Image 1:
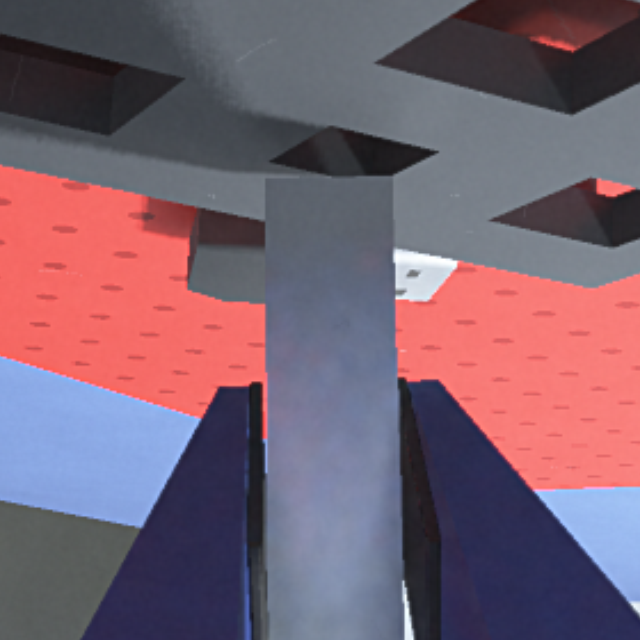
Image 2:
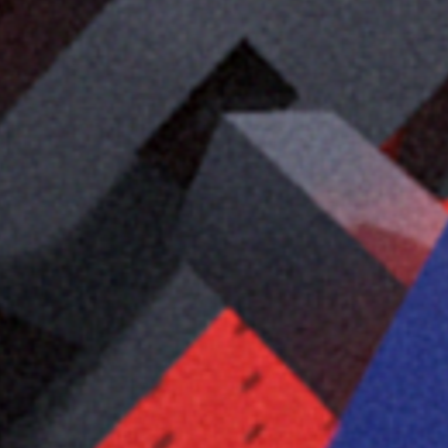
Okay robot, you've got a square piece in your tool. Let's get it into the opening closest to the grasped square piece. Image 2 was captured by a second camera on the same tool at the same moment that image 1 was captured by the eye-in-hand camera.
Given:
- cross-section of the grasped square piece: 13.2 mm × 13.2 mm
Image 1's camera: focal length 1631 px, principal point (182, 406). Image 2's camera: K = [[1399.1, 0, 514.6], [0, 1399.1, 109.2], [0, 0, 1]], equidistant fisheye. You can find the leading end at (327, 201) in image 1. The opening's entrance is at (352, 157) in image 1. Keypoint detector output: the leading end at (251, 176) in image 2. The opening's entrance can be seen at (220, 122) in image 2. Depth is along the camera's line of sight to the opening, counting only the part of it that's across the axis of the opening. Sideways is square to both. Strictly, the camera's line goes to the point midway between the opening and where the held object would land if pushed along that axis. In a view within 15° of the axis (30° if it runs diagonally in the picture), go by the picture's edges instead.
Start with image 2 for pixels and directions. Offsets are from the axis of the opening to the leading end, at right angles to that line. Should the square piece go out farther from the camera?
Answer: No
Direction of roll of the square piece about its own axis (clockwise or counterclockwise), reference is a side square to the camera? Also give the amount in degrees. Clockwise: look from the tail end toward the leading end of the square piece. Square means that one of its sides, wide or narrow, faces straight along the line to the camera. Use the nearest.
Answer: counterclockwise, 32.2°
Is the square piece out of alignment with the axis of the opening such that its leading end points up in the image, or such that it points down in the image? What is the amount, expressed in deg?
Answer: down, 0.9°
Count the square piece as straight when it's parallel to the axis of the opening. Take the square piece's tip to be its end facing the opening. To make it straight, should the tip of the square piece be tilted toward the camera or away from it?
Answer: The tip should be tilted 4.7° toward the camera.
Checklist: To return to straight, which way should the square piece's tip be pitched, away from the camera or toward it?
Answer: The tip should be pitched 4.7° toward the camera.
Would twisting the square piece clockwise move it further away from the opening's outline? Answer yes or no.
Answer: No
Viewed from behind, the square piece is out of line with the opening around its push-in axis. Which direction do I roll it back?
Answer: Clockwise
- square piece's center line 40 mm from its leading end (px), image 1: (333, 570)
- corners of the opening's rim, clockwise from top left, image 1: (267, 162), (330, 125), (440, 151), (372, 185)
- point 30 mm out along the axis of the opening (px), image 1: (340, 431)
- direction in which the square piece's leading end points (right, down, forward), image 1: [0.01, -0.97, 0.26]
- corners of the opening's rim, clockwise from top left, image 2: (244, 35), (301, 94), (200, 202), (132, 153)
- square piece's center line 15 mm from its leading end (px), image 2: (362, 282)
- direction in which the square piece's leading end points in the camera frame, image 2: [-0.69, -0.55, 0.47]
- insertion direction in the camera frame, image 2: [-0.70, -0.59, 0.40]
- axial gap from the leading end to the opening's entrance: 5 mm
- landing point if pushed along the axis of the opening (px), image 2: (219, 144)
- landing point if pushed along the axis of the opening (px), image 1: (329, 160)
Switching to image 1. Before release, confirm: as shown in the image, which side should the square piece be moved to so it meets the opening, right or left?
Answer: Right
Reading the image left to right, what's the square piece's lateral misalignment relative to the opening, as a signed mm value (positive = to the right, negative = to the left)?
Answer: -2 mm
